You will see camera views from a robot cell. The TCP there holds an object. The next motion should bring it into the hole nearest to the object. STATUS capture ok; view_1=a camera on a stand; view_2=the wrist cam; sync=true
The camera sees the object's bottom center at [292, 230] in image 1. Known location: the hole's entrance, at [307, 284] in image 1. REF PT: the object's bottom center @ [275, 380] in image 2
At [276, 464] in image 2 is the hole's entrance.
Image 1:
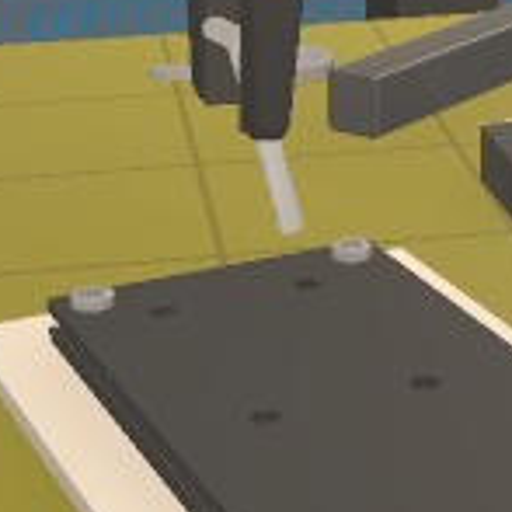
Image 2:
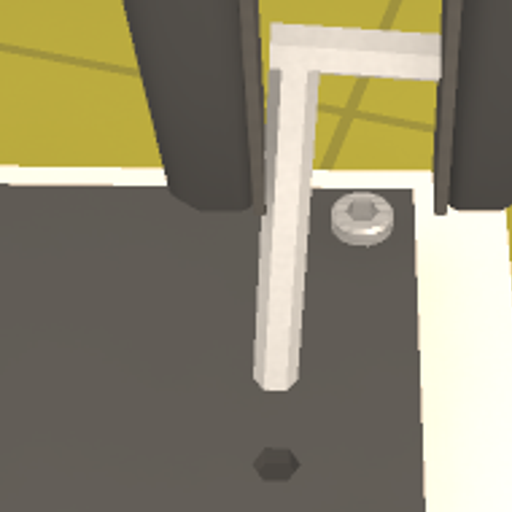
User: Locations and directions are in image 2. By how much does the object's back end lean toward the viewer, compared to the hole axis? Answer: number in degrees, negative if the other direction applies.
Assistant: -12
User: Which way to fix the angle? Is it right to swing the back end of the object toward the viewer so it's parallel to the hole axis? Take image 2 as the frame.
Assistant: yes
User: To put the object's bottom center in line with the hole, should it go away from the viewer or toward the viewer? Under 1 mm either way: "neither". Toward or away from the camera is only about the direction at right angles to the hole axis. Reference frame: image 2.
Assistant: toward
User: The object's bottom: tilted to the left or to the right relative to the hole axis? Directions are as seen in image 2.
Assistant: left
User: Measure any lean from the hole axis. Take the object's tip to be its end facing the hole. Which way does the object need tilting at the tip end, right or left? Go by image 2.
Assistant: Right
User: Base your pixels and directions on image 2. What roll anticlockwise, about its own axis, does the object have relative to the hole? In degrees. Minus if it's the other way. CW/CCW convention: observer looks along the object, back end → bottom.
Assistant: 0
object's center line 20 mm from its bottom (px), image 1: [258, 109]
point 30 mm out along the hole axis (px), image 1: [300, 96]
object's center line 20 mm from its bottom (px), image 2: [287, 180]
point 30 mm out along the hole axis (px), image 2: [269, 221]
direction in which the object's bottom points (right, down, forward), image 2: [-0.08, 0.77, 0.63]
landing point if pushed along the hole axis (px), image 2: [277, 446]
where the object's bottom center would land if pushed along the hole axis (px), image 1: [294, 286]
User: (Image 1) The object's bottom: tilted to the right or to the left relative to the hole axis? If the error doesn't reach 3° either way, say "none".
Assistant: right
